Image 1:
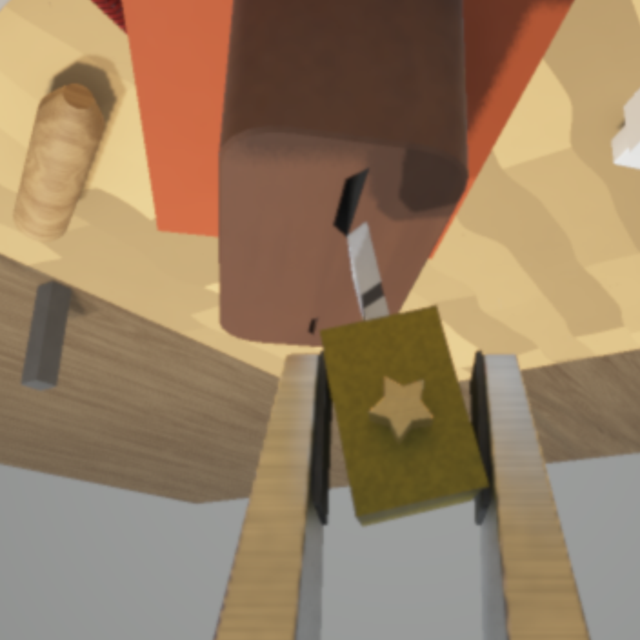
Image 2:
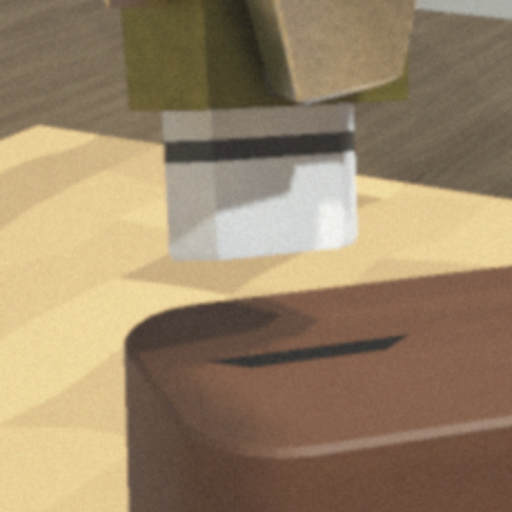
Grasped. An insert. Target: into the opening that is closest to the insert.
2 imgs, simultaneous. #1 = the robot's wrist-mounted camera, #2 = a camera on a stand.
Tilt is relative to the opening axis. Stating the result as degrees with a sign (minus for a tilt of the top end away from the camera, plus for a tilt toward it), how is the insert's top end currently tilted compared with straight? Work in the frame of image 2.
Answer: -14°
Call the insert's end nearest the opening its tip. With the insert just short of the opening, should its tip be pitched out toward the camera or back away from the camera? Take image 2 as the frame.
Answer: Back away from the camera
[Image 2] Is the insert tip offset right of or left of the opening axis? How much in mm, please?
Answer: Left, 5 mm
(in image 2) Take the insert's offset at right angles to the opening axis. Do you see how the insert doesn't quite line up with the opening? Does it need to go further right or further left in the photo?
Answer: It needs to go further right.
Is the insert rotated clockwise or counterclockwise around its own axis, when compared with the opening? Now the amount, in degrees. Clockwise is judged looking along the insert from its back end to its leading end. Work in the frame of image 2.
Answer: Counterclockwise, 12 deg
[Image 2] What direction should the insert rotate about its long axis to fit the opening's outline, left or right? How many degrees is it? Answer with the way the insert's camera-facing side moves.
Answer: Left, 12 deg
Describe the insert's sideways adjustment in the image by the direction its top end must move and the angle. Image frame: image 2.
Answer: Right, 3°
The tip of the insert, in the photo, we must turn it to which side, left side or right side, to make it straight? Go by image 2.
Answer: left
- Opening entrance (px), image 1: [348, 204]
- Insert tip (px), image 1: [359, 252]
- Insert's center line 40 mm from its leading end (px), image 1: [411, 476]
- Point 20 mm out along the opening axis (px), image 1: [345, 303]
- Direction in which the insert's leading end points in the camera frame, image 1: [-0.23, -0.94, 0.24]
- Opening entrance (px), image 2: [314, 353]
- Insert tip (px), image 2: [274, 252]
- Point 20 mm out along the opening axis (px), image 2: [315, 185]
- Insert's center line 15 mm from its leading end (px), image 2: [268, 118]
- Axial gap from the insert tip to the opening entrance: 12 mm
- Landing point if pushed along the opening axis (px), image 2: [274, 352]
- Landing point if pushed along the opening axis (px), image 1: [360, 193]
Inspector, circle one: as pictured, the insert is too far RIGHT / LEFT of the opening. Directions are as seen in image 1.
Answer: Right
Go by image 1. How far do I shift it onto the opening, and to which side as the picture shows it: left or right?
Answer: 2 mm to the left
